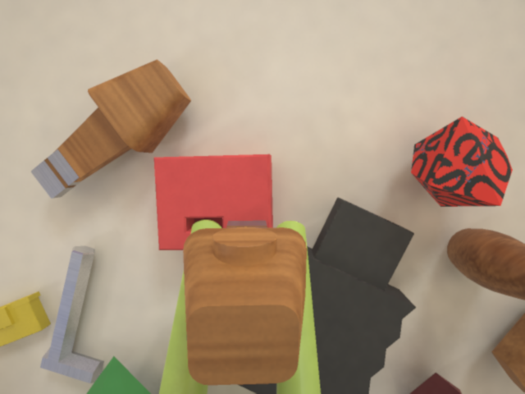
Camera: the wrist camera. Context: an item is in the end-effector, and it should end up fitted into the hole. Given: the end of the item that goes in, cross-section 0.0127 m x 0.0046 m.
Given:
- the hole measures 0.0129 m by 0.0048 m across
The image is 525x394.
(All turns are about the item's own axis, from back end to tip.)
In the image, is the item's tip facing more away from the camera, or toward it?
away
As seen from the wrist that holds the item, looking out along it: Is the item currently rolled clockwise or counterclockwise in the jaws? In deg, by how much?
0.0°
